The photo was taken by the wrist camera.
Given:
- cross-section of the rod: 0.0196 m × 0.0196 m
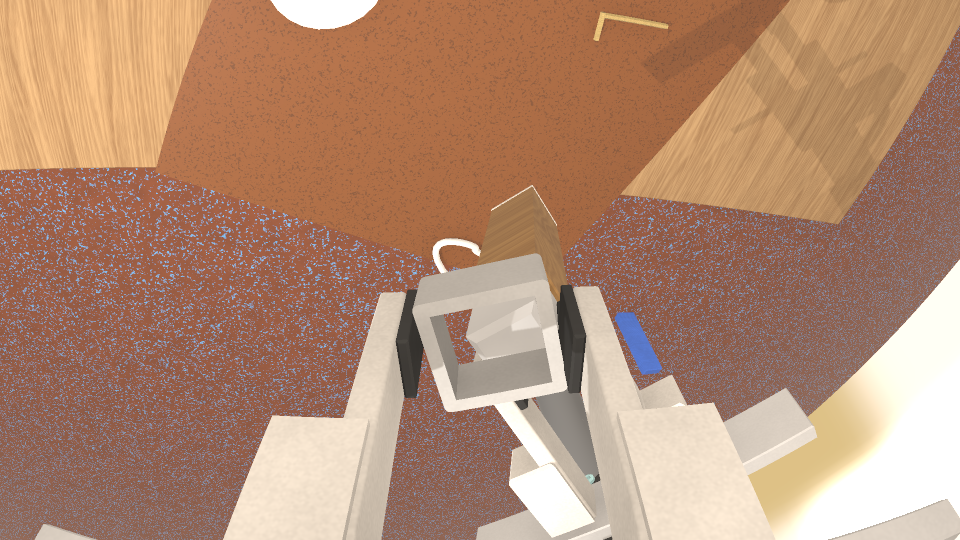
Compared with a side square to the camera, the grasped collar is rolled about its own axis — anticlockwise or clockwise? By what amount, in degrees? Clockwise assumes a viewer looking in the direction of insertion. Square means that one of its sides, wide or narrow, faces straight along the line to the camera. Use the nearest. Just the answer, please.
11 degrees anticlockwise
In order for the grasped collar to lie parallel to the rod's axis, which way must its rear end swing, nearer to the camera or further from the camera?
nearer
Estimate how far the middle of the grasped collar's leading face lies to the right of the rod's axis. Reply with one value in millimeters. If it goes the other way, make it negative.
-7
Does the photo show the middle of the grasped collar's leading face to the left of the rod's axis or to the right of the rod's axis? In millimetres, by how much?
7 mm left
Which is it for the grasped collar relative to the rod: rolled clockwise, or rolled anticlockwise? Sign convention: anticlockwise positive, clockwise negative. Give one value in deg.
-20
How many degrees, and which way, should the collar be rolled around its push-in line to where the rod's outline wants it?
20° counterclockwise.
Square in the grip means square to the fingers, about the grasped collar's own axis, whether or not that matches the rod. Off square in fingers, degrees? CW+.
-11°
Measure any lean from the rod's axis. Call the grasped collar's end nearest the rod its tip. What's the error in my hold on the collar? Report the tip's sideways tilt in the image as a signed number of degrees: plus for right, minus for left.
-5°
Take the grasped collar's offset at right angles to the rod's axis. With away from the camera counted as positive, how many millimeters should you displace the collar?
11 mm
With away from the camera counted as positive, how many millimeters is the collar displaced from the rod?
-11 mm
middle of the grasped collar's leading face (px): [492, 318]
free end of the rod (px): [519, 353]
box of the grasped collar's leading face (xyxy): [418, 251, 560, 377]
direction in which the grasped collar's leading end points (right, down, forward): [0.00, -0.40, 0.92]
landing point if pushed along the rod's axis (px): [493, 310]
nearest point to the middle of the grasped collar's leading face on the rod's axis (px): [519, 362]
